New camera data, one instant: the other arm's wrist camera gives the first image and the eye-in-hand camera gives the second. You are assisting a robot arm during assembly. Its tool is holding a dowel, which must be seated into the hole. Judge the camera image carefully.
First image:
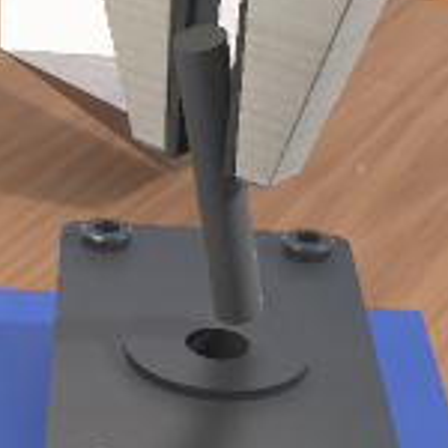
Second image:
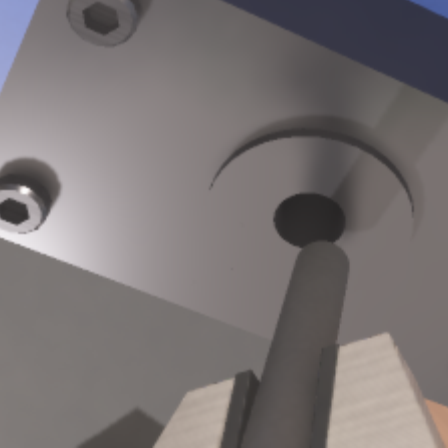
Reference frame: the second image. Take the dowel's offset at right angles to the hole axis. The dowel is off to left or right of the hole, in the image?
Right
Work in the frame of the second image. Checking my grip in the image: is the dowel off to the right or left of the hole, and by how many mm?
Right, 2 mm
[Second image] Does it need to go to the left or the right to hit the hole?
left
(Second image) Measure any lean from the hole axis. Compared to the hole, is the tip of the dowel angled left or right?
Right.
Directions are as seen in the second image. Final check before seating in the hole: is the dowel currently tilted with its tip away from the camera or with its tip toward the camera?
It is tilted with its tip 15° away from the camera.
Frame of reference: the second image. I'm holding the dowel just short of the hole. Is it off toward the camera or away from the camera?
It's off away from the camera.
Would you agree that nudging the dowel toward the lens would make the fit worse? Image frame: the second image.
No
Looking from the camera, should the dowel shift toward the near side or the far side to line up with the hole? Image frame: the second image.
Near side
